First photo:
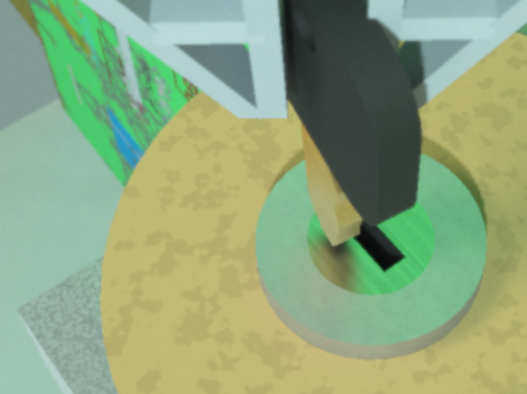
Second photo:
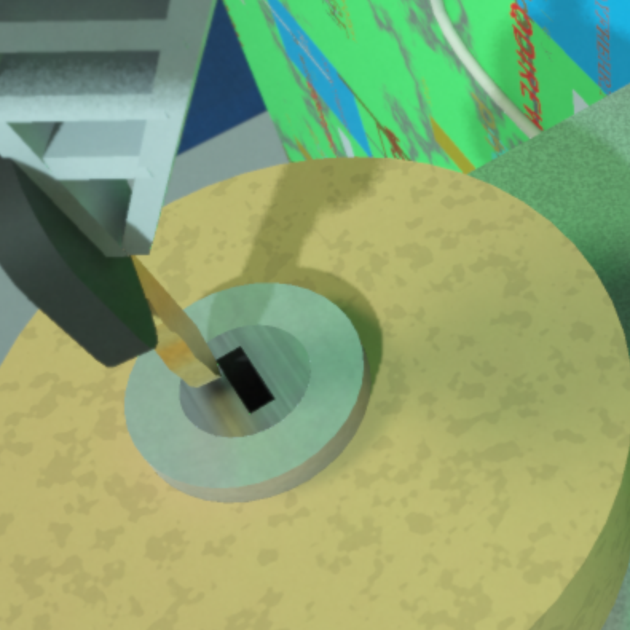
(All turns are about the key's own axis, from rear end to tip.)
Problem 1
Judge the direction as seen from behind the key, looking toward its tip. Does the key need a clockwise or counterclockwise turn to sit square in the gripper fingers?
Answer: Clockwise
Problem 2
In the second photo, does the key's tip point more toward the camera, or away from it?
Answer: Away
